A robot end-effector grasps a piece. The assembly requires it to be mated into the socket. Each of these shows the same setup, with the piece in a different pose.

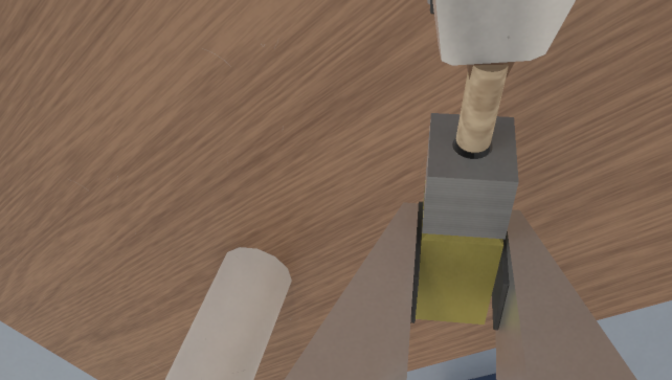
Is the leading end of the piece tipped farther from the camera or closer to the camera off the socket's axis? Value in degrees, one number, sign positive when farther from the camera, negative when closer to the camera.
1

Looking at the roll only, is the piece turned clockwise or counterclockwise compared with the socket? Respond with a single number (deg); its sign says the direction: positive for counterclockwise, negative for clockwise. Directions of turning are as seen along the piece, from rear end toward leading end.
9

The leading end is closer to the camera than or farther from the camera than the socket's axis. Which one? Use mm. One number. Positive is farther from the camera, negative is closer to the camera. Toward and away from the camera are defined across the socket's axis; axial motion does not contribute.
0

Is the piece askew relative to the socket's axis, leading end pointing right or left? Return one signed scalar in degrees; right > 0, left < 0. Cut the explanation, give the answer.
-2

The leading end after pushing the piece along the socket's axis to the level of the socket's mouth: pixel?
(472, 145)

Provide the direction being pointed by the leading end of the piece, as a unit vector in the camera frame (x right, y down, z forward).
[0.00, 0.62, 0.79]

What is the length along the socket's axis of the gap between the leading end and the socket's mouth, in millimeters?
1

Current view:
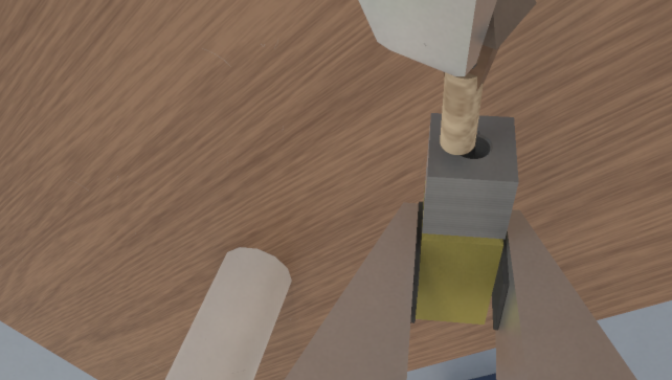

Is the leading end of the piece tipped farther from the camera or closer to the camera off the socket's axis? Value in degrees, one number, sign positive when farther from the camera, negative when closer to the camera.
6

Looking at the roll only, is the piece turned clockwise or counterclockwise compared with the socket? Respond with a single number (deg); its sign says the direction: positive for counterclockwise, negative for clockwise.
-29

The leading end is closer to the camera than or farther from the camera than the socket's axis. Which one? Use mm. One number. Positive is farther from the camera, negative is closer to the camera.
-2

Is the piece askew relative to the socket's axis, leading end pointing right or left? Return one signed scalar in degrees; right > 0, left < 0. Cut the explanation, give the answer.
1

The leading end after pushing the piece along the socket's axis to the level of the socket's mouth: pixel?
(456, 151)

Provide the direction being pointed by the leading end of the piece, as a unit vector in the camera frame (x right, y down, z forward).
[0.06, 0.56, 0.82]

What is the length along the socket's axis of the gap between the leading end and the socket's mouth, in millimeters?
2

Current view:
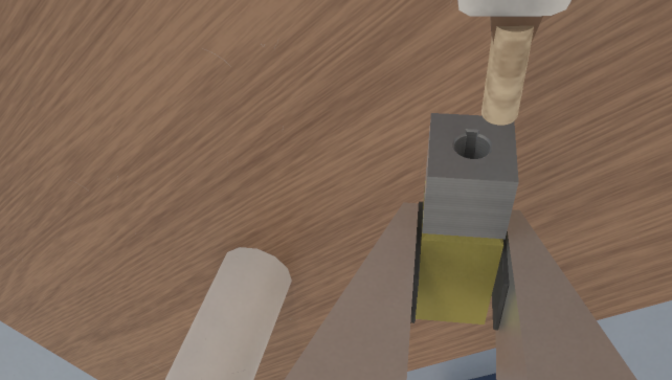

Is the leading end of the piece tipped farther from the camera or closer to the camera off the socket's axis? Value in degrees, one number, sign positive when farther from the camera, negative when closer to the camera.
-3

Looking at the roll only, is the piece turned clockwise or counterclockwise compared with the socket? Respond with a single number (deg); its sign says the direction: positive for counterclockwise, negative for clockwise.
5

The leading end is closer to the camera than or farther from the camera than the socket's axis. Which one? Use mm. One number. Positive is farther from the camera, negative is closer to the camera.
1

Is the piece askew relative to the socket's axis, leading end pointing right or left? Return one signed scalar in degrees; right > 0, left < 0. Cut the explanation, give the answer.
1

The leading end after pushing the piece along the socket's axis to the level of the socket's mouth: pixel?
(493, 144)

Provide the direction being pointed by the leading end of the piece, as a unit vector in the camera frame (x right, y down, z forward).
[0.04, 0.68, 0.73]

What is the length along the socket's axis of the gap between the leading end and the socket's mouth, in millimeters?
6

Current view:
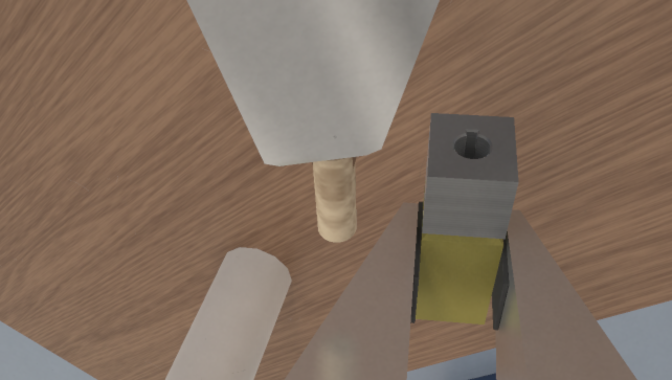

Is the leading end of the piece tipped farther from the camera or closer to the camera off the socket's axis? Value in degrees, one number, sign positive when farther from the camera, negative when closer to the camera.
-1

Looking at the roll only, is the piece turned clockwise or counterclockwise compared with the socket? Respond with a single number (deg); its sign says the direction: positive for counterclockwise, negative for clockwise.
0

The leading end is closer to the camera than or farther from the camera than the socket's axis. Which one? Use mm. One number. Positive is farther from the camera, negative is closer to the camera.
-19

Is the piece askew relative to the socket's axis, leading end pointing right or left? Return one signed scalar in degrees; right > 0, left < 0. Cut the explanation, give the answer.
0

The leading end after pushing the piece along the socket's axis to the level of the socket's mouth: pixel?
(337, 229)

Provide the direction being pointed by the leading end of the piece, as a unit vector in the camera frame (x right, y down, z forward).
[0.02, 0.66, 0.76]

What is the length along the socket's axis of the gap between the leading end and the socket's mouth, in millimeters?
0

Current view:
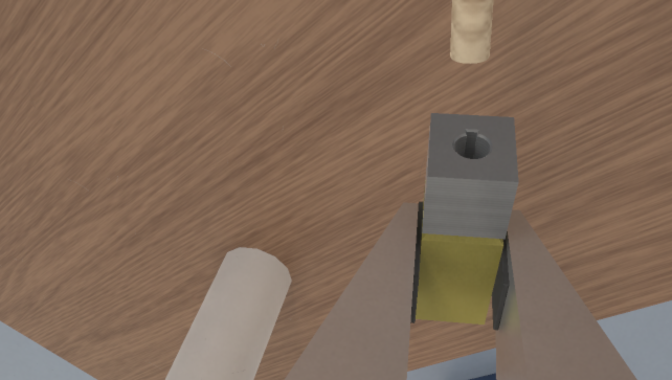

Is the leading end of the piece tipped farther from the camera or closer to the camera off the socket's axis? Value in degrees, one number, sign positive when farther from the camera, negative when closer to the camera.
-14

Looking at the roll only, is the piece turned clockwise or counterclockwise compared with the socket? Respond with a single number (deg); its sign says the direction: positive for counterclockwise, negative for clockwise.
0

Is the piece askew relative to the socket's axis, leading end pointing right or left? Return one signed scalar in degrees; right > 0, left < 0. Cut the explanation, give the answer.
5

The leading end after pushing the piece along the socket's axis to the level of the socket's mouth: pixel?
(458, 144)

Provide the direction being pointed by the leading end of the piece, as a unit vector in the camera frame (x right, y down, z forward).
[0.05, 0.82, 0.58]

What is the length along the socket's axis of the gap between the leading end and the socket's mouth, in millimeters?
16

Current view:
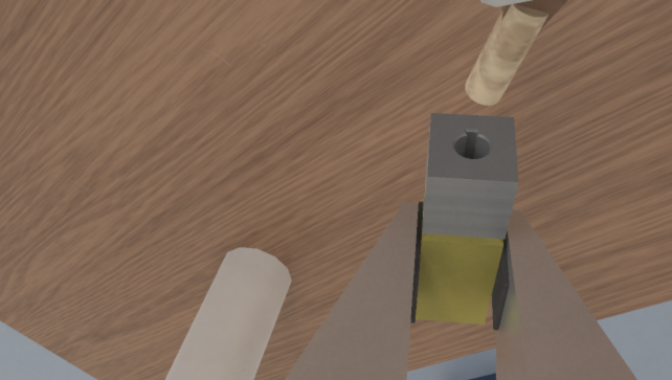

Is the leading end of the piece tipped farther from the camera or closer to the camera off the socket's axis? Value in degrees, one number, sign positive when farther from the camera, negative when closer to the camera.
3

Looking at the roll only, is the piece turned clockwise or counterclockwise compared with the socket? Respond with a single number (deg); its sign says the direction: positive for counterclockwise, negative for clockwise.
3

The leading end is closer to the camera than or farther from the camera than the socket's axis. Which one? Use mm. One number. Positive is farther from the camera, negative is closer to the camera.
-2

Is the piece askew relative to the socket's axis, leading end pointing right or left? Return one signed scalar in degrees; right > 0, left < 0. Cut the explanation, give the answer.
-16

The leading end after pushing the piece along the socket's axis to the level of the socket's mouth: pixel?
(472, 154)

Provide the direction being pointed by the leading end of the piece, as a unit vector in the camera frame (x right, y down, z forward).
[-0.23, 0.53, 0.81]

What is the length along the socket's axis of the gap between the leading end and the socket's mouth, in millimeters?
12

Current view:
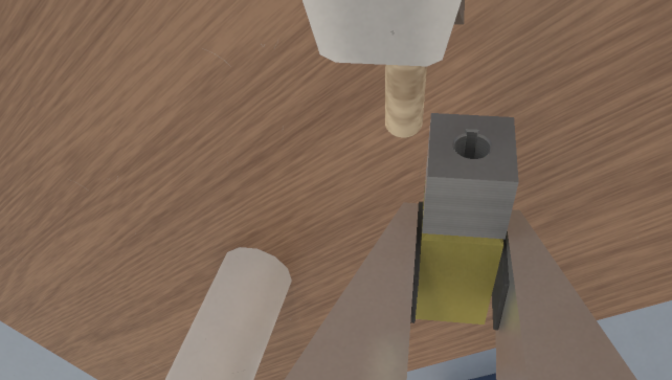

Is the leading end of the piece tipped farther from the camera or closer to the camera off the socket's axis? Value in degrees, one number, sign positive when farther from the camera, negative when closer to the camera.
12

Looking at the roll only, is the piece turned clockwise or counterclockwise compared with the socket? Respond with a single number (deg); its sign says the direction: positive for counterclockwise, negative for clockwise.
0

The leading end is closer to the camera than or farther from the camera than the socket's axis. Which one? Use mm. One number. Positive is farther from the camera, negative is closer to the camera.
-6

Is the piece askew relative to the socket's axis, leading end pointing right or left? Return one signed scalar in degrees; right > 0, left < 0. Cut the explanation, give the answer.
-1

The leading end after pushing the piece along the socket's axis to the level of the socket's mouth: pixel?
(401, 163)

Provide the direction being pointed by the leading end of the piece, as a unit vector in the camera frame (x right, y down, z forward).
[0.05, 0.46, 0.88]

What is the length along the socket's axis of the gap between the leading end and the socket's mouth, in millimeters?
8

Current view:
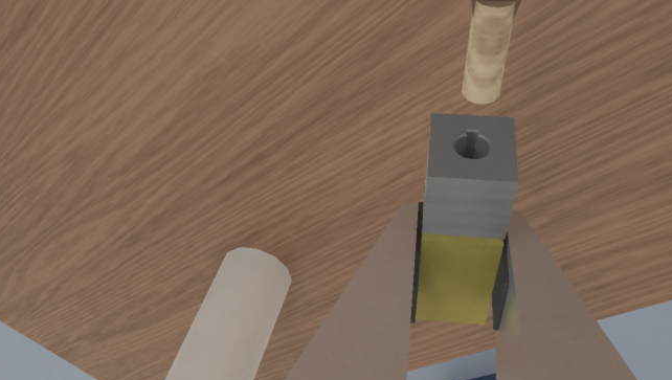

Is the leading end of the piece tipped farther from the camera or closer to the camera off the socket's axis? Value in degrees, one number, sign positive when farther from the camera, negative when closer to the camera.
0

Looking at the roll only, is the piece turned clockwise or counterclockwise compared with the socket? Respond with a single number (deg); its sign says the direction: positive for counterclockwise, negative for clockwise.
0

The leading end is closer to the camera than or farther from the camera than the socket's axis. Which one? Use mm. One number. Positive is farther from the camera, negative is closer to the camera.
0

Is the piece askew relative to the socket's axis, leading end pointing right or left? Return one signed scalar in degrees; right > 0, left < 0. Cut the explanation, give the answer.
0

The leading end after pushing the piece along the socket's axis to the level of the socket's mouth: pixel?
(472, 145)

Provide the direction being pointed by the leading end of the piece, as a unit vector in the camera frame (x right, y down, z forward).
[0.03, 0.64, 0.77]

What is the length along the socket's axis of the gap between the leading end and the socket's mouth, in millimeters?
10
